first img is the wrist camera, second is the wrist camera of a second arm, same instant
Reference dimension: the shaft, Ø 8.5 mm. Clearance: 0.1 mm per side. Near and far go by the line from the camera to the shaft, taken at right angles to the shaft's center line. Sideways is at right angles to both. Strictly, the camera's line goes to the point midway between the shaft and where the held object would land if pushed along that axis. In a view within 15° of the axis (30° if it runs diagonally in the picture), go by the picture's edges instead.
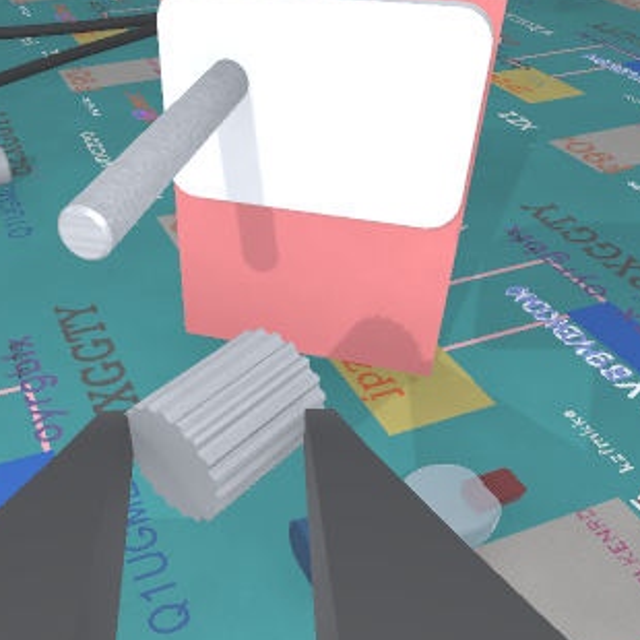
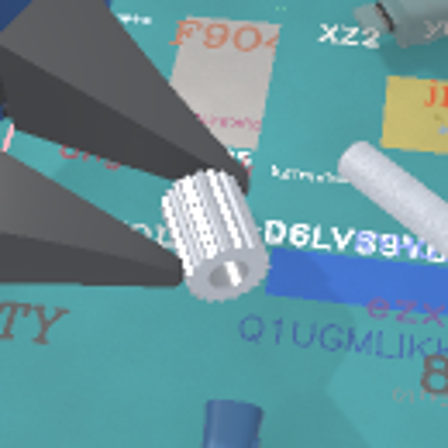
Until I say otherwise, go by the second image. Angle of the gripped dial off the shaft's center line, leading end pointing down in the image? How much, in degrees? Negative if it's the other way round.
21

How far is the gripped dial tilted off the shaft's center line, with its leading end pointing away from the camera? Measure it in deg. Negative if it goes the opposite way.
-13
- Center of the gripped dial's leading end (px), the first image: (277, 384)
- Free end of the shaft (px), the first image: (82, 235)
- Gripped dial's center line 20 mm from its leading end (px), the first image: (178, 458)
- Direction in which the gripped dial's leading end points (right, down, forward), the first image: [0.67, -0.53, 0.52]
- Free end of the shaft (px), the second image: (350, 156)
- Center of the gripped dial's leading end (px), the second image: (229, 274)
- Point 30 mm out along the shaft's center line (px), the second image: (251, 80)
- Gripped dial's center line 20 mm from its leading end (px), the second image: (202, 204)
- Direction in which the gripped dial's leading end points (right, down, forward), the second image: [0.28, 0.75, -0.60]
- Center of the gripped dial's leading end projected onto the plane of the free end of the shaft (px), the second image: (241, 286)
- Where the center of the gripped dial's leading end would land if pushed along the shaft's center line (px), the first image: (284, 368)

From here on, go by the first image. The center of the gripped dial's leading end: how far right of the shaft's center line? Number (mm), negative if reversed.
34.5
